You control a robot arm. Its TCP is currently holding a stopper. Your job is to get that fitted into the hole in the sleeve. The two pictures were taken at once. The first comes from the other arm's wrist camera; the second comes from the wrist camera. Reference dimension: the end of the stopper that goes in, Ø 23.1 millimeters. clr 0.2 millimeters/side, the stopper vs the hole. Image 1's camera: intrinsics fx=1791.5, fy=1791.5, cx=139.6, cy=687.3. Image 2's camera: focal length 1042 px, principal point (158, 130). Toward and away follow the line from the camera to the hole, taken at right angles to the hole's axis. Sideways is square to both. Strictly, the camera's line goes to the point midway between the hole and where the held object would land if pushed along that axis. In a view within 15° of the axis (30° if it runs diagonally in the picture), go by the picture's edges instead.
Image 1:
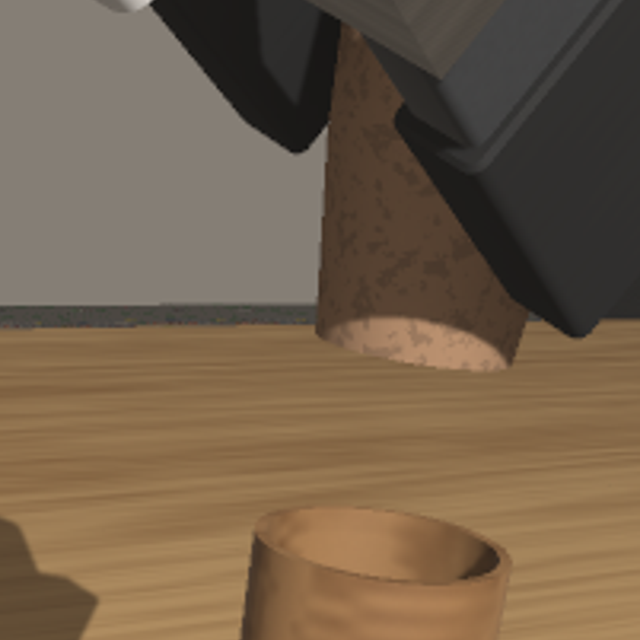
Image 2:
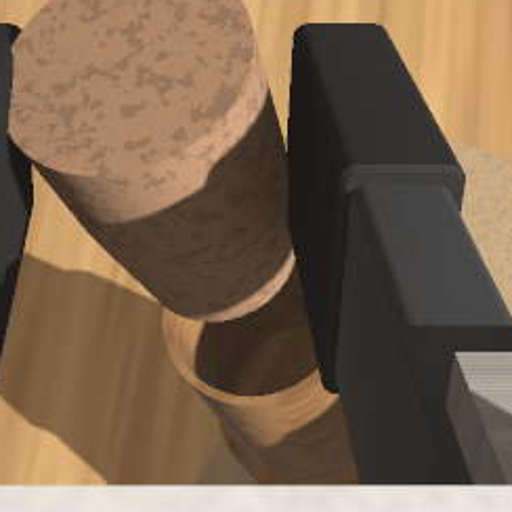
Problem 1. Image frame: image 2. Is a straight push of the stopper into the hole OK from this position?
Yes. It's lined up and straight, so slide it straight in.
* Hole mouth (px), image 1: (382, 542)
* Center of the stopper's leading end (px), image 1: (413, 347)
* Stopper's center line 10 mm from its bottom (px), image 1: (433, 242)
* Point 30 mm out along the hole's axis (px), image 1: (430, 237)
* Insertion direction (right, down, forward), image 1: [-0.10, 0.92, 0.37]
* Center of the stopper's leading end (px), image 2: (218, 247)
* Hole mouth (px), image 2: (255, 310)
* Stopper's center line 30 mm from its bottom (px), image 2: (142, 100)
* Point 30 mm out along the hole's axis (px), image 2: (194, 206)
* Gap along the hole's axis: 19.6 mm
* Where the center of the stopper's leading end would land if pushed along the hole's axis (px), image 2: (255, 310)
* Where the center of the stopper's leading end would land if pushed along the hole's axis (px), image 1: (382, 542)
